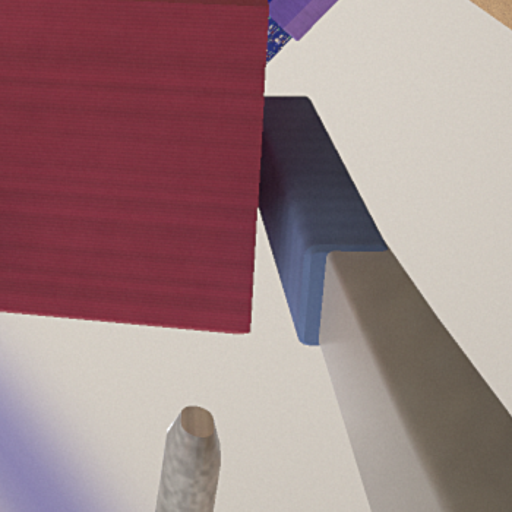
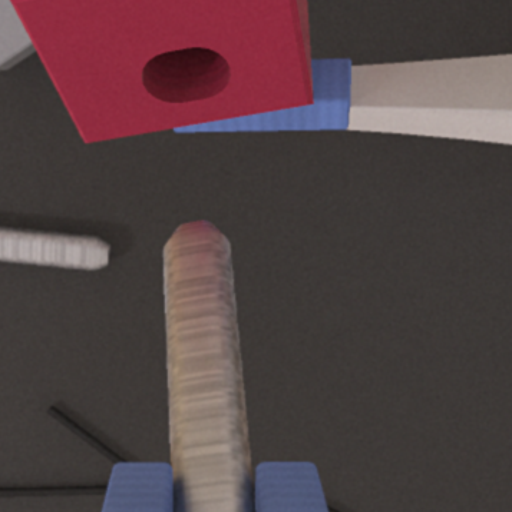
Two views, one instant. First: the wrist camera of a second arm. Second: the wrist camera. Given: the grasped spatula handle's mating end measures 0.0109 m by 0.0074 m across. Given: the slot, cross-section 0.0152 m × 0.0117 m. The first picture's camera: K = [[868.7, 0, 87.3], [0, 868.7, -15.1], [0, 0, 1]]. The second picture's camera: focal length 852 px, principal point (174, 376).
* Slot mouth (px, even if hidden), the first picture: (145, 236)
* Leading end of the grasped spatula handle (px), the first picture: (197, 421)
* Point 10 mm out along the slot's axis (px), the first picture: (143, 305)
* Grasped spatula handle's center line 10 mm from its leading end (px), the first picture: (187, 487)
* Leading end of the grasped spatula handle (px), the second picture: (195, 231)
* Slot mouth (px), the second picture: (185, 76)
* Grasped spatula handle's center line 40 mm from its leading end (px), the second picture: (209, 446)
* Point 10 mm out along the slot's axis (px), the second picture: (184, 121)
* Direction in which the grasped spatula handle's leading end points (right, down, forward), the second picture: [-0.04, -0.84, 0.55]
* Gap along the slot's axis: 26.7 mm
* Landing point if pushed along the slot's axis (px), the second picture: (197, 108)
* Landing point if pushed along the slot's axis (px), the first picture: (205, 241)

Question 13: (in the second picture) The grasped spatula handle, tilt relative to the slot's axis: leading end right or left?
Left

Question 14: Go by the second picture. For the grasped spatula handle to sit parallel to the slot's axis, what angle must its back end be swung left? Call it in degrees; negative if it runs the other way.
+3

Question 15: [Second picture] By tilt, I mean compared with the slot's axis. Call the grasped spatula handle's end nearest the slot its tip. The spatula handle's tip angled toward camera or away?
away

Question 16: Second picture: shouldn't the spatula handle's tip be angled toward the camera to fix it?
yes

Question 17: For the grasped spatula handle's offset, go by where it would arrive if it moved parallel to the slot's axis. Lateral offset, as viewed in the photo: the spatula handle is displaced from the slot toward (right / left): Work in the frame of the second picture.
Right

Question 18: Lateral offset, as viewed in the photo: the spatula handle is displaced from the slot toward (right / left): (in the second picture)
Right

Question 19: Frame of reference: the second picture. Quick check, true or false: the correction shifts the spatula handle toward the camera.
True

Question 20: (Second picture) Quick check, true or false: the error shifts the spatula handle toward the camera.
False

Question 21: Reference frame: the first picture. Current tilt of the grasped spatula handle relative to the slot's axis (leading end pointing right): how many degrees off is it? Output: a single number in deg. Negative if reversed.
+6

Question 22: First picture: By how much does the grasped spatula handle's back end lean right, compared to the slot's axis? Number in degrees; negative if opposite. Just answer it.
-6
